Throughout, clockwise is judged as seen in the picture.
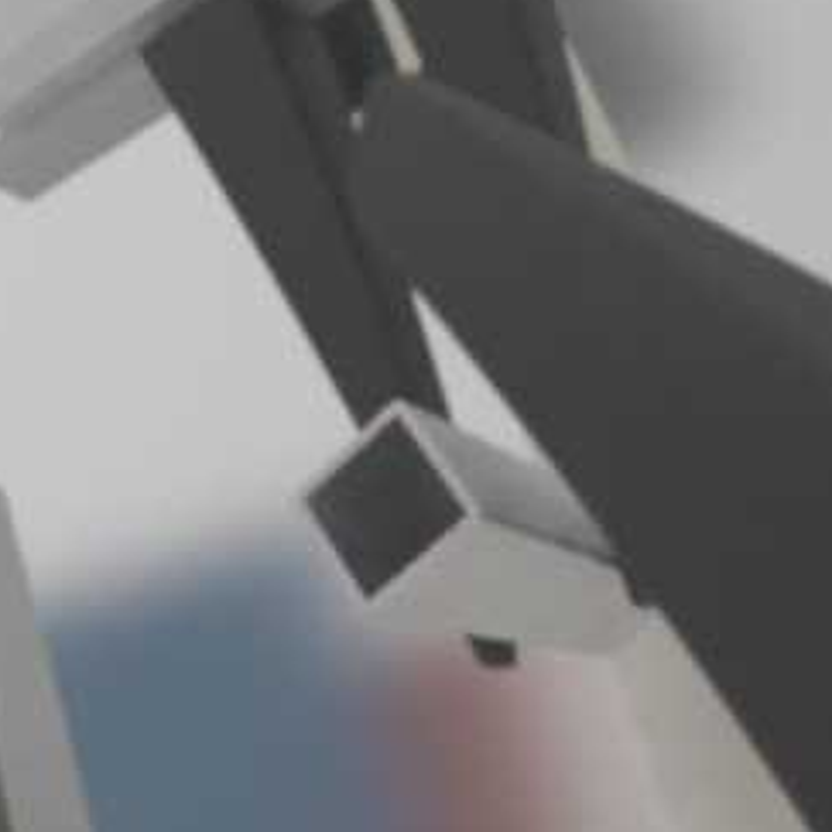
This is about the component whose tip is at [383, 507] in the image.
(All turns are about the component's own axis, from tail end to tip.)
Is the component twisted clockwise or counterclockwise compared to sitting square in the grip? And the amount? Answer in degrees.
counterclockwise, 18 deg
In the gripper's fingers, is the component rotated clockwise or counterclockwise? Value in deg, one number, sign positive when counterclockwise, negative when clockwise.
18
